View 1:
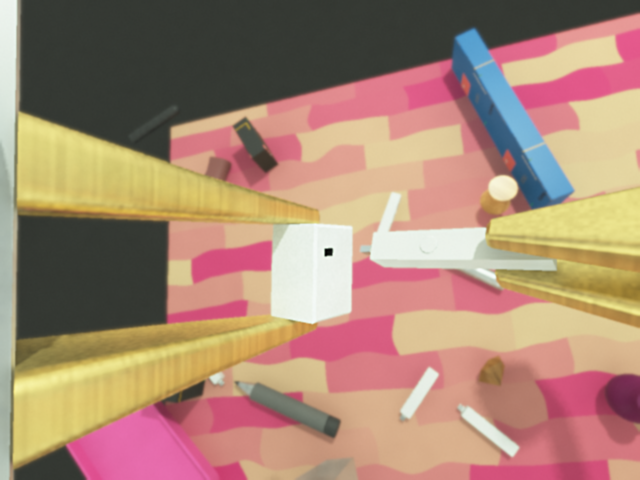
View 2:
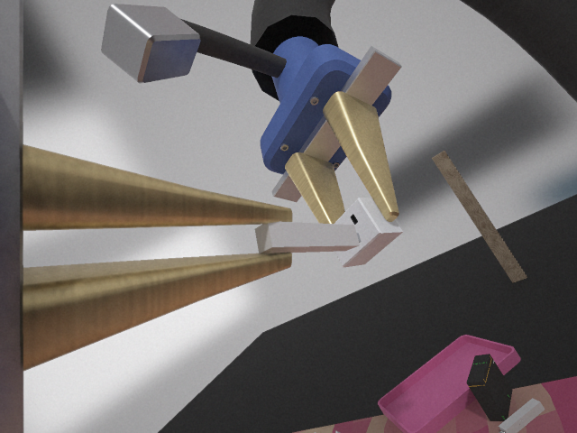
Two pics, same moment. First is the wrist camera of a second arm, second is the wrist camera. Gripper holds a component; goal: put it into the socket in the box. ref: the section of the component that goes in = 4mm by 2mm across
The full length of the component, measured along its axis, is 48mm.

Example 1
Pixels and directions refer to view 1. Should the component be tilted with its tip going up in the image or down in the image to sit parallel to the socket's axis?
up
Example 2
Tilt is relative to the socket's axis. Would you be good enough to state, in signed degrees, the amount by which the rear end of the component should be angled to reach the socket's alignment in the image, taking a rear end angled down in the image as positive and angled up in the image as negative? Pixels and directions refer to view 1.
+2°
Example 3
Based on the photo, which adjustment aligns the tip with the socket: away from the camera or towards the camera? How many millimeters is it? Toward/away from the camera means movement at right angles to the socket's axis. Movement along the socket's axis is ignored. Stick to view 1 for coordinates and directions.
towards, 10 mm
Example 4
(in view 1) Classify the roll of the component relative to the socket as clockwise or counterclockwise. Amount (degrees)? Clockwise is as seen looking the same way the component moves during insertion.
Hard to tell from this view: somewhere between 42 degrees clockwise and 13 degrees clockwise. A closer look or another angle would help.
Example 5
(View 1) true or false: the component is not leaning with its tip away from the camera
false
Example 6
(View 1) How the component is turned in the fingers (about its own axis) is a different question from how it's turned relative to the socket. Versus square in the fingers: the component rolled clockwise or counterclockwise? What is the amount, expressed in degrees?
Hard to tell from this view: probably between 17 degrees counterclockwise and 45 degrees counterclockwise. A closer look or another angle would help.
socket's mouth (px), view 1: (328, 252)
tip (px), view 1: (363, 250)
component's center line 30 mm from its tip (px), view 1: (468, 249)
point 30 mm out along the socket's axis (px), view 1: (432, 256)
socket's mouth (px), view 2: (354, 219)
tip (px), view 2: (358, 238)
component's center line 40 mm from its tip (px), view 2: (283, 237)
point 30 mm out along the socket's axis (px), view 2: (302, 219)
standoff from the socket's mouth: 5 mm
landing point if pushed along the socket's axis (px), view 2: (366, 237)
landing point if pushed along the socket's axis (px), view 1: (348, 249)
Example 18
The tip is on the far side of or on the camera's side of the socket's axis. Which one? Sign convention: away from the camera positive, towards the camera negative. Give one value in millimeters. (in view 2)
-6
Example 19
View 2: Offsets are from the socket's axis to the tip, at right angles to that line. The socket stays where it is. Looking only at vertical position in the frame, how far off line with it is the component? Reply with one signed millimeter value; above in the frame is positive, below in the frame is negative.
-8 mm
